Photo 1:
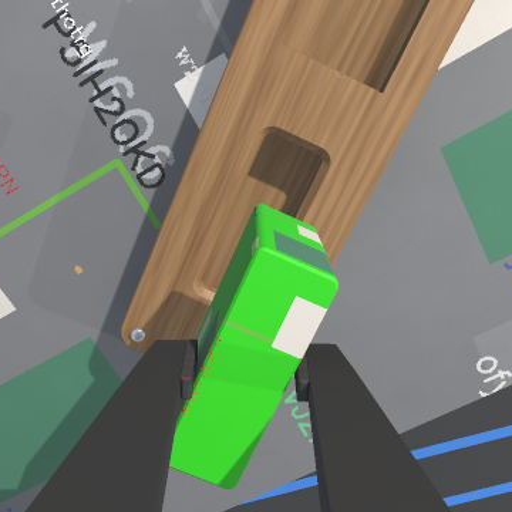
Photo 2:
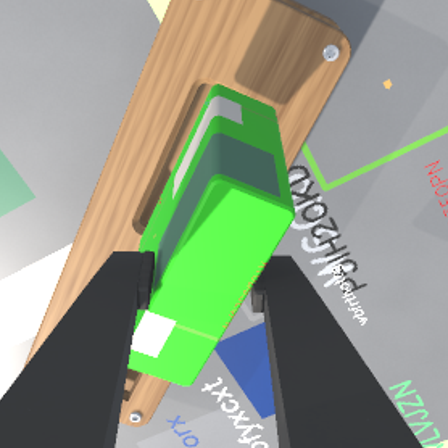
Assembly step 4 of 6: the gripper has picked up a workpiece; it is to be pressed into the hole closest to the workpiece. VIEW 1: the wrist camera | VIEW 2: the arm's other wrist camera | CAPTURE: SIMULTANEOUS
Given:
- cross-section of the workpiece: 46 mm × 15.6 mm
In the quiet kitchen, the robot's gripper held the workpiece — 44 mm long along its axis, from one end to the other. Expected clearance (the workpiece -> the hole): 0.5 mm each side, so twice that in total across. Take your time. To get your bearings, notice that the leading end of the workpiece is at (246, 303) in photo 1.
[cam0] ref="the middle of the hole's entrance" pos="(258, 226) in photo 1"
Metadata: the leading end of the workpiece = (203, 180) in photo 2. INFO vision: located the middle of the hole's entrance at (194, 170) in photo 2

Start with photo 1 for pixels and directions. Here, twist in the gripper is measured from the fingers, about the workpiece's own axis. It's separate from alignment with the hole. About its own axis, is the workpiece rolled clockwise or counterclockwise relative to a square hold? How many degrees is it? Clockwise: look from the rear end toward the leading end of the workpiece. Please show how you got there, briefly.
Across its leading end, its midline runs from (218, 291) to (274, 314)
Square in the fingers, that would run from (216, 302) to (277, 303)
So it's rolled about 23° clockwise
Answer: Clockwise, 23 degrees
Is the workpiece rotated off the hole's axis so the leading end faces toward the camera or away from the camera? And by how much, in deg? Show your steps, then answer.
Leading end at (246, 303)
30 mm back along its center line: (245, 348)
If it were straight, that would be at (245, 360)
The difference has a component of 11.4 px toward the camera
At about 4.47 px/mm, that's 11.4 / 4.47 = 2.6 mm
Its rear end leans asin(2.6 / 30) = 5° that way, so its leading end points away from the camera
Answer: Away, 5 degrees
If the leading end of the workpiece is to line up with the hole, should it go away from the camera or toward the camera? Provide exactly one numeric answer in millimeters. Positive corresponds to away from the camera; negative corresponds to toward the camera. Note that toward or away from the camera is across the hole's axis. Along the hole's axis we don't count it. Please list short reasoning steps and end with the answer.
Photo 1: leading end at (246, 303), hole at (258, 226)
Photo 2: leading end at (203, 180), hole at (194, 170)
Let g be the gap along the axis, d the offset away from photo 1's camera, and s the offset to the right in photo 1
s ≈ -3.3 mm
In photo 1 it looks 17.9 mm out along the axis: 0.28 g + 0.96 d + 0.03 s = 17.9
In photo 2 it looks 2.2 mm out along the axis: 0.38 g - 0.92 d + 0.08 s = 2.2
Solving: g = 30.4 mm, d = 9.9 mm
Answer: -9.9
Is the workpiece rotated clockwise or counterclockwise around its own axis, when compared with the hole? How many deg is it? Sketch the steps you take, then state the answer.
Across its leading end, its midline runs from (218, 291) to (274, 314)
Matched to the hole, that would run from (218, 290) to (274, 314)
So it's rolled about 0°
Answer: 0 degrees
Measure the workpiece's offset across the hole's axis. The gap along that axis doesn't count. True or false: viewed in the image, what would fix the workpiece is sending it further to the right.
True
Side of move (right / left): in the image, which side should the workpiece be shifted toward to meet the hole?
Right
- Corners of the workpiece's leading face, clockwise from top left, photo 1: (257, 203), (315, 229), (236, 392), (183, 370)
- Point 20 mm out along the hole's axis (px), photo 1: (259, 249)
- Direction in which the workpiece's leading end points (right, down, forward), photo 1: [0.03, -0.37, 0.93]
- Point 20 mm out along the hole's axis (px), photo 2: (192, 200)
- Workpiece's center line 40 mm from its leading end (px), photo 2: (201, 281)
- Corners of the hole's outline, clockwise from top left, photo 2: (201, 82), (258, 107), (187, 247), (136, 226)
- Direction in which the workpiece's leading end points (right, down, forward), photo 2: [0.03, -0.57, 0.82]
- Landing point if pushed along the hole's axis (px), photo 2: (205, 136)
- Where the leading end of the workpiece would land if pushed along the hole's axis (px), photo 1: (247, 261)
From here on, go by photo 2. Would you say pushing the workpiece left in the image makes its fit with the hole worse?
No
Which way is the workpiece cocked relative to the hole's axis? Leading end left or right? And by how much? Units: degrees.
0 degrees
